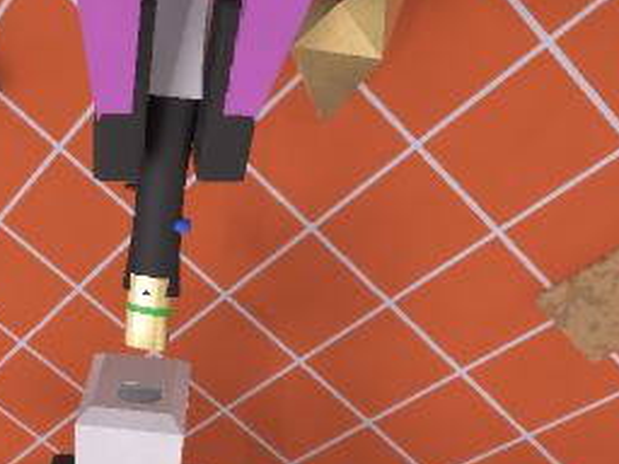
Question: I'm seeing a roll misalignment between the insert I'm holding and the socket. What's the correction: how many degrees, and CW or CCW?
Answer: 12.5° CCW

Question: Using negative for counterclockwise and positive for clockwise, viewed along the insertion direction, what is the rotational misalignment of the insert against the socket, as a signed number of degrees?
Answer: +12.5°

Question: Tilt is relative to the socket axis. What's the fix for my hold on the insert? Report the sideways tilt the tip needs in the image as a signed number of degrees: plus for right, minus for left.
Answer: 2.1°

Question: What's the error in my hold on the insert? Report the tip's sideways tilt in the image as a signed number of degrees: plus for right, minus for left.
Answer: -2.1°

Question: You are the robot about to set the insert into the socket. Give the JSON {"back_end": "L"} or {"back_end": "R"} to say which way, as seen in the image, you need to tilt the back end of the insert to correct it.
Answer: {"back_end": "L"}

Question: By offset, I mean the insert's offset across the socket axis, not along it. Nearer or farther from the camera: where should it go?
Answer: farther

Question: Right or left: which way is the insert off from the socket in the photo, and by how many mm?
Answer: Right, 0.8 mm

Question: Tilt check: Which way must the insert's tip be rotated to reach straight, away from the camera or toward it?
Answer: The tip must be rotated 8.8° away from the camera.

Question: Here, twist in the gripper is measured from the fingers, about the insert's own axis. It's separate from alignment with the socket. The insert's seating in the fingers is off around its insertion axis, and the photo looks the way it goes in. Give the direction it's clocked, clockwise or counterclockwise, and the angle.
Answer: clockwise, 22.6°

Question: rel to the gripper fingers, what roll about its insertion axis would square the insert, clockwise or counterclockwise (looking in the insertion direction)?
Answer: counterclockwise

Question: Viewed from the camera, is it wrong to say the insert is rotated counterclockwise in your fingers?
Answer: Yes
